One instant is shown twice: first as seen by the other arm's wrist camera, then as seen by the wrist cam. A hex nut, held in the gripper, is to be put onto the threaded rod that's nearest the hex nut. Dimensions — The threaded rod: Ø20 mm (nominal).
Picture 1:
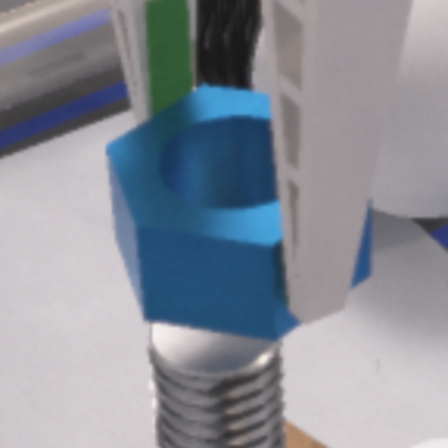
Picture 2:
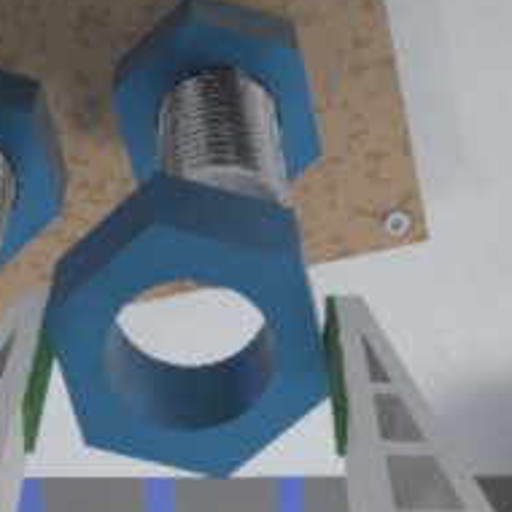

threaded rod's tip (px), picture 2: (223, 230)
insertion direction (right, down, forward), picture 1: [0.08, 0.78, 0.62]
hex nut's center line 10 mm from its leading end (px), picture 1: (238, 202)
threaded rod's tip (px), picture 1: (214, 330)
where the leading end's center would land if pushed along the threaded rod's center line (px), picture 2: (190, 246)
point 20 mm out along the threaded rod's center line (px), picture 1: (207, 222)
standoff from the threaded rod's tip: 1.6 cm
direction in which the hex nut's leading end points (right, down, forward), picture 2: [-0.01, -0.44, 0.90]
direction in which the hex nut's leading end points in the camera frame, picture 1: [0.09, 0.78, 0.62]
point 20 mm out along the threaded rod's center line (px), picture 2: (226, 294)

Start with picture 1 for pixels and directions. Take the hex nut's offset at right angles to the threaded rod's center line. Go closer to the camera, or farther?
Farther.

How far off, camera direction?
3 mm too close to the camera.
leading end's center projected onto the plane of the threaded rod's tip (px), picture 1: (245, 342)
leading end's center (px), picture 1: (241, 258)
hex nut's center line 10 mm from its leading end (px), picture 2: (190, 331)
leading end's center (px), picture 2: (190, 296)
